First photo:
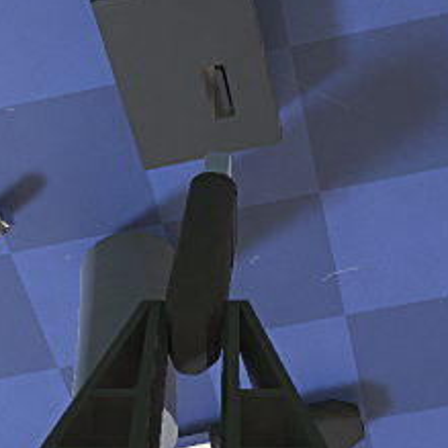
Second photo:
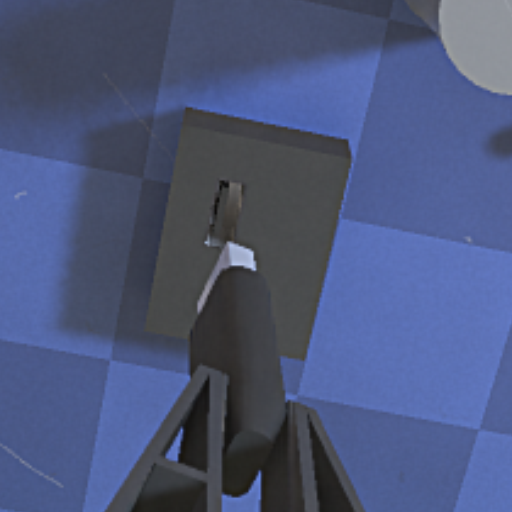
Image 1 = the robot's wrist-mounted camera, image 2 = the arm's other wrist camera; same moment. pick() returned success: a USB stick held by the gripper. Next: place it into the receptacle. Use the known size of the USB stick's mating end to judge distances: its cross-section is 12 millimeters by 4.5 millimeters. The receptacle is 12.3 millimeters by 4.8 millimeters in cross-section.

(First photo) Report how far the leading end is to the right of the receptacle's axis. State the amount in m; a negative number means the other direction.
-0.0004
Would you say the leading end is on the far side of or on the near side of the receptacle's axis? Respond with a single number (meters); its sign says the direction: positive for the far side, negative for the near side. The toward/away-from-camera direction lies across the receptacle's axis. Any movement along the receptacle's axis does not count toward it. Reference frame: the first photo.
0.0006
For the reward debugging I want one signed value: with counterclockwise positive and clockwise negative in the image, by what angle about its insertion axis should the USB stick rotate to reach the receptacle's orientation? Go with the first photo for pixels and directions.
13°
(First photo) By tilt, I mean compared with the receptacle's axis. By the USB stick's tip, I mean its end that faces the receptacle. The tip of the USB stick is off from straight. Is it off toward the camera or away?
away
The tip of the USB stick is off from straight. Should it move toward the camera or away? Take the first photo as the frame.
toward
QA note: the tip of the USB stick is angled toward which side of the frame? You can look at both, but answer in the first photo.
Right
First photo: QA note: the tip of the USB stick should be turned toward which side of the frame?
Left
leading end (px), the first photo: (219, 180)
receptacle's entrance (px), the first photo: (218, 92)
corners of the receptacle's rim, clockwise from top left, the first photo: (200, 69), (223, 64), (236, 115), (214, 120)
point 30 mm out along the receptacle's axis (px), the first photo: (221, 169)
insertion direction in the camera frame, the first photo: [-0.03, -0.62, 0.79]
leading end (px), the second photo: (225, 277)
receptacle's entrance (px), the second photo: (225, 215)
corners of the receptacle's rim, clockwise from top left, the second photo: (218, 179), (245, 185), (232, 249), (206, 244)
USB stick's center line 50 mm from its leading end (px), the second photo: (240, 453)
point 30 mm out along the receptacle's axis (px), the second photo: (221, 272)
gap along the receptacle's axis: 0.0331 m
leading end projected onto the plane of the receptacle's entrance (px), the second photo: (228, 213)
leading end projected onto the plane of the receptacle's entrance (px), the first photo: (216, 95)
